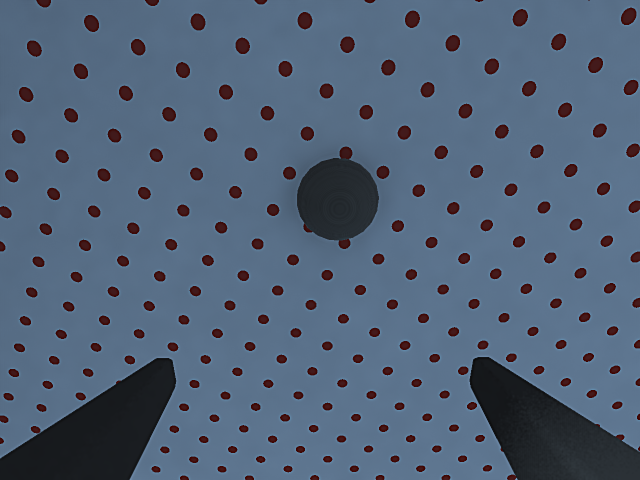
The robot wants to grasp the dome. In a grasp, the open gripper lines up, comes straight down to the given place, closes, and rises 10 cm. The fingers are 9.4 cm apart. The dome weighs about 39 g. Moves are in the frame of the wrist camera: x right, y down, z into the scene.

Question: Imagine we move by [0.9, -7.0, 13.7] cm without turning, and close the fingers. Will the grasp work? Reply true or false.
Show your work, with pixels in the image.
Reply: Open fingertips: [270, 202] and [396, 201]
Their height above the table: 0.9 cm
Way in: clear.
The fingers overlap it by 2.2 cm from their tips.
Width at the pads: 6.0 cm
Once gripped, the pads press on it about 20° from head-on.
Weight: about 39 g
Center of mass: [338, 203], 0.0 cm horizontally from the middle of where it's gripped
The pads can hold that.
Answer: true

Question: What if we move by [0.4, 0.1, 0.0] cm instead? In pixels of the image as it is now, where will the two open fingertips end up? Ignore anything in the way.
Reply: [188, 374] and [485, 374]

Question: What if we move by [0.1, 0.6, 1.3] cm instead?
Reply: [193, 373] and [456, 372]

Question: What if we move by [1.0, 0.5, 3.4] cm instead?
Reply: [233, 349] and [455, 348]

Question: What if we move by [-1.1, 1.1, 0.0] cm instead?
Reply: [140, 405] and [437, 405]

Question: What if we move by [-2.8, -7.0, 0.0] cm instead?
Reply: [85, 150] and [381, 148]

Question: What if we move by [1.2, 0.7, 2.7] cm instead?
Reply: [236, 359] and [470, 359]

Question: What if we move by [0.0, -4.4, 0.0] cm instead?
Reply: [174, 231] and [471, 230]

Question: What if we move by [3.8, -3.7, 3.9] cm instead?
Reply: [300, 249] and [514, 248]
